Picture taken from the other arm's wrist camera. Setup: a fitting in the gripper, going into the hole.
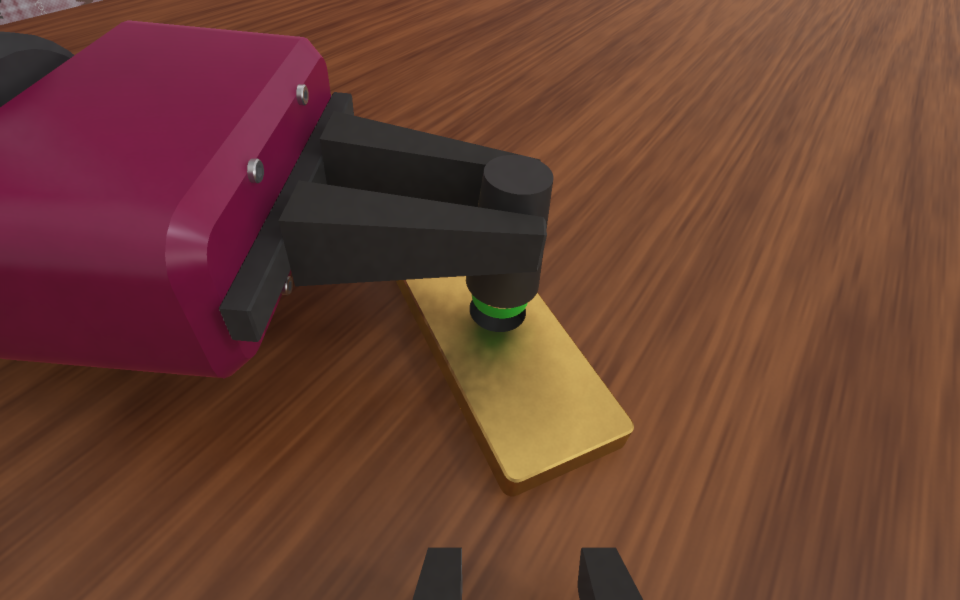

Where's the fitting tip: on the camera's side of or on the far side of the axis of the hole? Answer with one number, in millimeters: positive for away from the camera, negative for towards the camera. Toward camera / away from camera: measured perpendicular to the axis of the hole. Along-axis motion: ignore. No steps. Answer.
0
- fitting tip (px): [499, 297]
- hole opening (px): [497, 309]
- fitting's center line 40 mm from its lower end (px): [517, 184]
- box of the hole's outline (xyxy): [469, 289, 525, 332]
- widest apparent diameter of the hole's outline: 57 px
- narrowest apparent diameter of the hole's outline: 42 px
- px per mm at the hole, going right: 3.3
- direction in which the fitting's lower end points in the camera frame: [-0.07, 0.69, 0.72]
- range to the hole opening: 16.0 cm
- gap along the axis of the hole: 5 mm
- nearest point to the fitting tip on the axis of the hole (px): [499, 298]
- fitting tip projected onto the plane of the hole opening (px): [498, 309]
